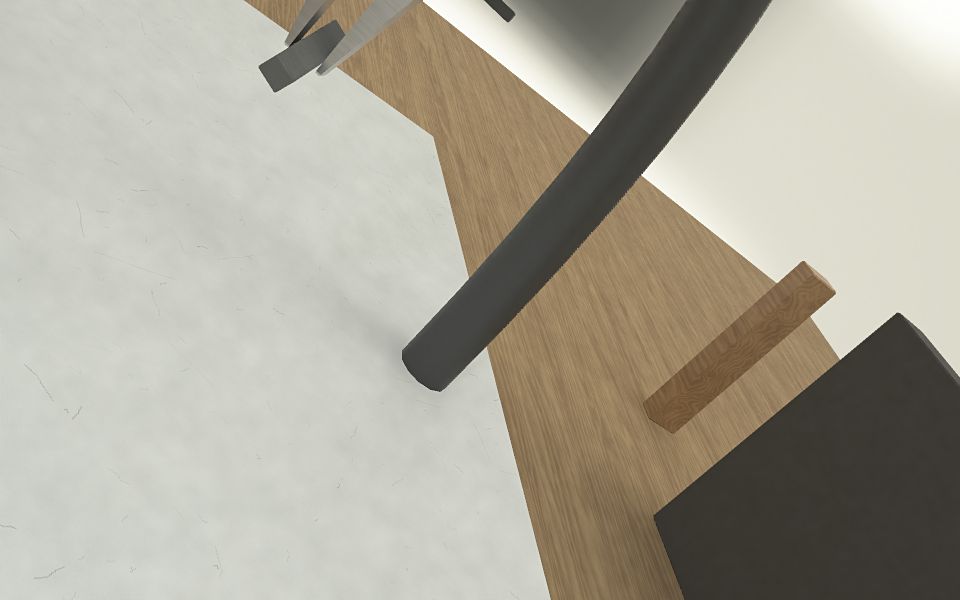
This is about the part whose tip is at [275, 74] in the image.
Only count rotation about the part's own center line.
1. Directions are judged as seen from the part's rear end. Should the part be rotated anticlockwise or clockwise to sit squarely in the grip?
Clockwise

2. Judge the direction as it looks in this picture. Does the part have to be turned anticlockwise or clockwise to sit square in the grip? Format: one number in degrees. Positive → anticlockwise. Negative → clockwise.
20
